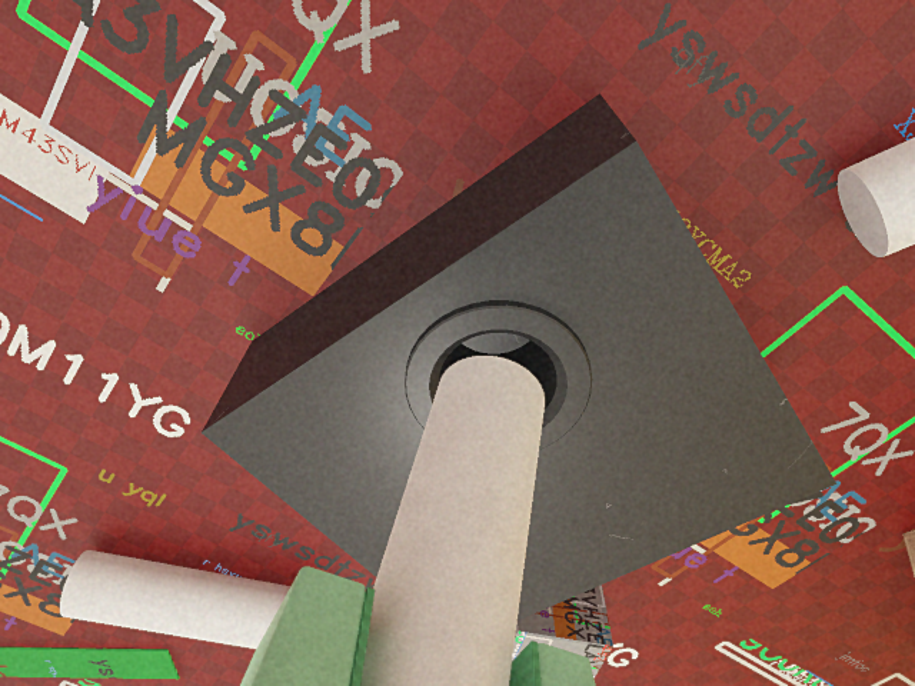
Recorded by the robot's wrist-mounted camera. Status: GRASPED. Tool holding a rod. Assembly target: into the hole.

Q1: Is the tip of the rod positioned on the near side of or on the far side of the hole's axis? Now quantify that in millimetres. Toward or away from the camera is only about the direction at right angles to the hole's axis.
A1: Near side, 1.6 mm
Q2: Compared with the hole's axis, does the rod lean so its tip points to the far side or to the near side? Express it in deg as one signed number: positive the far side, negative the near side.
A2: -6
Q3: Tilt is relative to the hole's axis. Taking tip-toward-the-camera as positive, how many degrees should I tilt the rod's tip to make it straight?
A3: -6 degrees
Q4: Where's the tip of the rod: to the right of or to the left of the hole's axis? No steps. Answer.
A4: Left
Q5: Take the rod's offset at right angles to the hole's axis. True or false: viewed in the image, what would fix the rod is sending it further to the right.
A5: True
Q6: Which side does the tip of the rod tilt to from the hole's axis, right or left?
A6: Right
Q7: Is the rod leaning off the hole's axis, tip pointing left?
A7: No
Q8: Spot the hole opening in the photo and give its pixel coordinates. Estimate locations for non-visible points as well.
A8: [498, 388]
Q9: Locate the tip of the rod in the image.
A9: [491, 397]
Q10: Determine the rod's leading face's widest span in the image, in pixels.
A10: 107 px
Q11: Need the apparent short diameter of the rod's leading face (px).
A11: 77 px
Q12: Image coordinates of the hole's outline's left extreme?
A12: [438, 390]
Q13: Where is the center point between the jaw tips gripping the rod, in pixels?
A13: [422, 655]
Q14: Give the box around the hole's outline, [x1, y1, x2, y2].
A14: [438, 337, 557, 434]
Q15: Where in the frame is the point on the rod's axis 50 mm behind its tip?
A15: [439, 627]
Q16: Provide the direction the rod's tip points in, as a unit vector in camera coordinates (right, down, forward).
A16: [0.18, -0.62, 0.77]
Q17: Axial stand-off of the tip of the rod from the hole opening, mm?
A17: 5.1 mm
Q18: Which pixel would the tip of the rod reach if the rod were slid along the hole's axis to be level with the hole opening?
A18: [490, 383]
